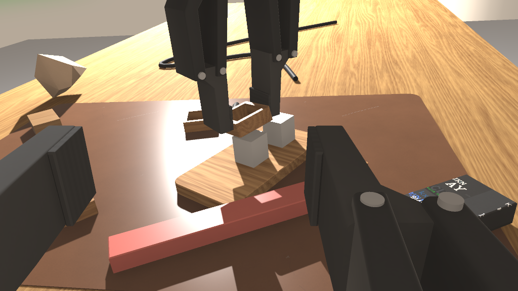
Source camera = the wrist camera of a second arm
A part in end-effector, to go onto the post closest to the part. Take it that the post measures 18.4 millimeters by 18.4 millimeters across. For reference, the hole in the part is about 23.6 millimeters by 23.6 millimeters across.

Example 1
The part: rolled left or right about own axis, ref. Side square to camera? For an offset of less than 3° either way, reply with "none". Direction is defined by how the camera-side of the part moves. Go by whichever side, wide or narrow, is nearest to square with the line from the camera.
right

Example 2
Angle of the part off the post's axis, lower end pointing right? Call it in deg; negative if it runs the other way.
10

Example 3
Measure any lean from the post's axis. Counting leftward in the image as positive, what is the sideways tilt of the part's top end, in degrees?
10°

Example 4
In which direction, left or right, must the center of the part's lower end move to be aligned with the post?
right

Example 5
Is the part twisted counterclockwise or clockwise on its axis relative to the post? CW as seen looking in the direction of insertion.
clockwise

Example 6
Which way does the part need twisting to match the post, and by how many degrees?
Counterclockwise, 14°

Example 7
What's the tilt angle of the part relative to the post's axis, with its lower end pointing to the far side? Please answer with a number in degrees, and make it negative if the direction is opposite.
-2

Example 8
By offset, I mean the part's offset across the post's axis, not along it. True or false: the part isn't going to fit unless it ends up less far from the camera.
True

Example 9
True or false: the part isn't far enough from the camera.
False
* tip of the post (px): [249, 134]
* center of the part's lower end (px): [245, 125]
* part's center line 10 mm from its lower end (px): [241, 113]
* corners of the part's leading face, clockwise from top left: [218, 130], [249, 113], [273, 119], [240, 138]
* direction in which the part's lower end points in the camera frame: [0.26, 0.87, 0.42]
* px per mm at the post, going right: 1.3
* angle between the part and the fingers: 14°

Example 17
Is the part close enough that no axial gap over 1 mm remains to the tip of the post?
no
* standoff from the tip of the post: 6.5 mm
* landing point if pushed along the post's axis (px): [246, 133]
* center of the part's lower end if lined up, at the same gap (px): [248, 126]
